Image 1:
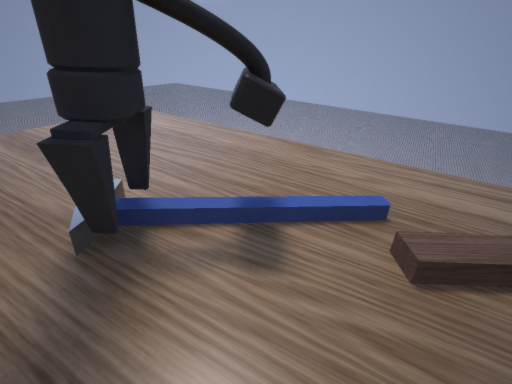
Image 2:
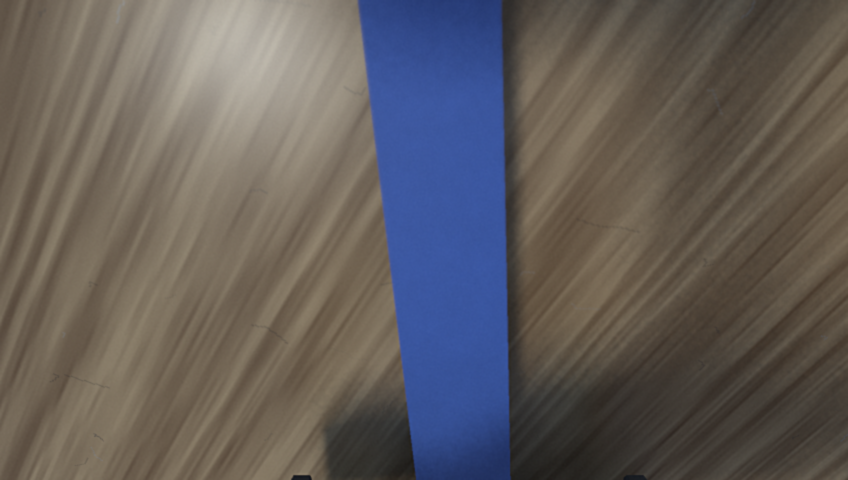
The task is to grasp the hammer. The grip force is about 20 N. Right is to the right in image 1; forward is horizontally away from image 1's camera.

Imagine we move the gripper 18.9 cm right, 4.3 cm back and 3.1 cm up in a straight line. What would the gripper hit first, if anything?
Nothing
